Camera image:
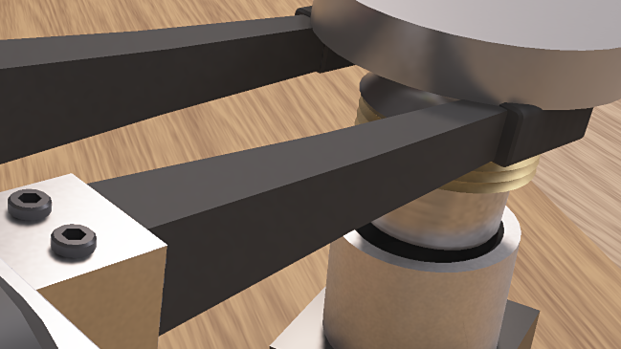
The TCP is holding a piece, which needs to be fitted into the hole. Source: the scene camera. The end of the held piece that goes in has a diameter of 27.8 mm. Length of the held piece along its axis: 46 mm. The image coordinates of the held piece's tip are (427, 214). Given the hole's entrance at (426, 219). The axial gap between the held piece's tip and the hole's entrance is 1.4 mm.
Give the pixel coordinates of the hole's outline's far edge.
(431, 185)
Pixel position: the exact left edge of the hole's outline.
(354, 209)
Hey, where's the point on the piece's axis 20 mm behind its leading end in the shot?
(450, 121)
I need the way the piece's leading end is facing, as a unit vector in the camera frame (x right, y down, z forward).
[-0.12, 0.85, 0.52]
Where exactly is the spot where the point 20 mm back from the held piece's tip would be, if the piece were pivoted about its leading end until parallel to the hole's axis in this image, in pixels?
(441, 122)
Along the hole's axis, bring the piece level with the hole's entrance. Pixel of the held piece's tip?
(426, 219)
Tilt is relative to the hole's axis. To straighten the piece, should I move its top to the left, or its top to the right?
Top to the left
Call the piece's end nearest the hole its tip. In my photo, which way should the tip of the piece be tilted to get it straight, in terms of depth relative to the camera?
Away from the camera
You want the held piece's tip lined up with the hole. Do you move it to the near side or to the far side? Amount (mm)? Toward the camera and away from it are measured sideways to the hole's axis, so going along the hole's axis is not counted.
far side, 0.1 mm
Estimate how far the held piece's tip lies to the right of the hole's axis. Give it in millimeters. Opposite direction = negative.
0.1
